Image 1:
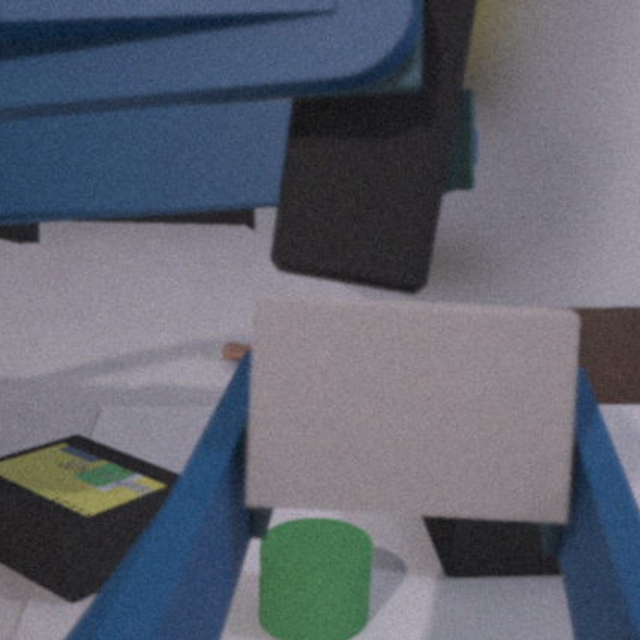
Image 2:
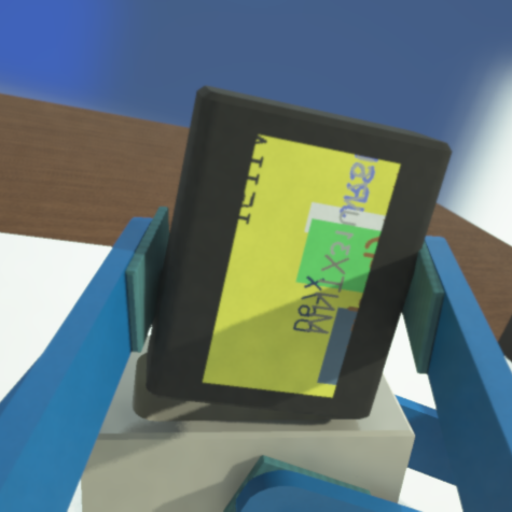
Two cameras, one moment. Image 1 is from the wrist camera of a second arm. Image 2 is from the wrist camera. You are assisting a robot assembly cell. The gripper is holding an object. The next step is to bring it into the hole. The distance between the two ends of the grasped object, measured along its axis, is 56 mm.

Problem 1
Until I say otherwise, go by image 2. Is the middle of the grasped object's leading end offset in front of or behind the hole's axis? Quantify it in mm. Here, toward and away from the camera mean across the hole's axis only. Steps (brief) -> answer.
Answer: Image 2: leading end at (255, 385), hole at (248, 382)
Image 1: leading end at (357, 268), hole at (406, 306)
Let g be the gap along the axis, d the offset away from image 2's camera, and s the offset to the right in image 2
s ≈ 1.4 mm
In image 2 it looks -0.4 mm out along the axis: 0.79 g + 0.61 d = -0.4
In image 1 it looks -7.4 mm across the axis (right is positive): 0.98 d - 0.19 s = -7.4
Solving: g = 5.1 mm, d = -7.3 mm
=> in front, 7.3 mm
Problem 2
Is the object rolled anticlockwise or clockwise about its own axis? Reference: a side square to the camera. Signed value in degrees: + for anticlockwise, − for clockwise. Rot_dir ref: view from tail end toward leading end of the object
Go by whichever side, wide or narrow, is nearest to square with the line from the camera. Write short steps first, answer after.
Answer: Across its leading end, its midline runs from (151, 373) to (351, 396)
Square to the camera, that would run from (155, 359) to (356, 412)
So it's rolled about 16° anticlockwise
=> +16
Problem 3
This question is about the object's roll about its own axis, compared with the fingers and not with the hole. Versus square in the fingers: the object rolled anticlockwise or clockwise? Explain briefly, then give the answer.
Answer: Across its leading end, its midline runs from (151, 373) to (351, 396)
Square in the fingers, that would run from (154, 361) to (356, 409)
So it's rolled about 13° anticlockwise
=> anticlockwise
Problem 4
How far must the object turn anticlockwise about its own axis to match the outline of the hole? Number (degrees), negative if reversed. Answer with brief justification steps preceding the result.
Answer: Across its leading end, its midline runs from (151, 373) to (351, 396)
Matched to the hole, that would run from (151, 372) to (352, 397)
So it's rolled about 1° anticlockwise
=> -1
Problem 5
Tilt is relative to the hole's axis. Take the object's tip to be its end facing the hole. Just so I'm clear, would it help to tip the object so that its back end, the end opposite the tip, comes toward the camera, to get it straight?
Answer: Yes
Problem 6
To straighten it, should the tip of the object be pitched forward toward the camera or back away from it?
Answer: The tip should be pitched back away from the camera.
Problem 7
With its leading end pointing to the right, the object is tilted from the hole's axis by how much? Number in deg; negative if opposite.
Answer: -7
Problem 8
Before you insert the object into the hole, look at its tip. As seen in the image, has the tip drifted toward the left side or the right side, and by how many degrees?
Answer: The left side, 7 degrees
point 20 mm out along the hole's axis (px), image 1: (414, 167)
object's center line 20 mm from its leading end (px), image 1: (380, 127)
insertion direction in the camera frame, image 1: [-0.05, 1.00, 0.06]
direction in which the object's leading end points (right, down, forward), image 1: [-0.17, 0.96, 0.20]
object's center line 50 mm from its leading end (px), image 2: (315, 144)
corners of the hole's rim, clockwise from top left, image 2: (137, 349), (344, 351), (373, 419), (130, 421)
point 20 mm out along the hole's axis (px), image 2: (257, 303)
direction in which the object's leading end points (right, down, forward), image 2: [-0.22, 0.94, 0.27]
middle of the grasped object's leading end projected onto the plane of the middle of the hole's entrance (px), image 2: (253, 405)
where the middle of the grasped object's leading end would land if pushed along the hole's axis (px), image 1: (356, 303)
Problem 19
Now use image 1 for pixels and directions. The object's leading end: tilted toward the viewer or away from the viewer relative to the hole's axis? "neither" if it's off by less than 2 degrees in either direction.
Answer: away
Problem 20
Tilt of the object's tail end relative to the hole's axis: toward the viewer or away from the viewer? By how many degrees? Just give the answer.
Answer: toward, 9 degrees
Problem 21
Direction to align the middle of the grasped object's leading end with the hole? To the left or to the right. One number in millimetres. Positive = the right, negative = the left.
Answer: +7.4
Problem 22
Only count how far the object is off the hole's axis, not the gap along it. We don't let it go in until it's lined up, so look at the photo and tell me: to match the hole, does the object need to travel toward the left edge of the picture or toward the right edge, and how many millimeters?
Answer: Toward the right edge, 7.4 mm
